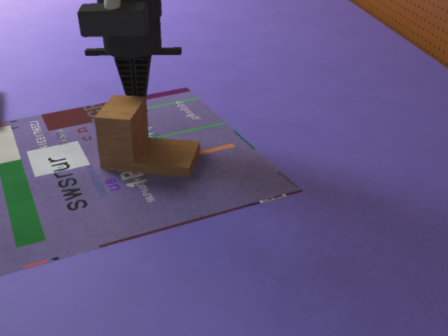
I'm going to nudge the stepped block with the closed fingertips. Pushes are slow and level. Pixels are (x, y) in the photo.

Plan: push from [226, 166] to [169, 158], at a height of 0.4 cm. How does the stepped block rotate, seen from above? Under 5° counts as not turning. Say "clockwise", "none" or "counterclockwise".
none
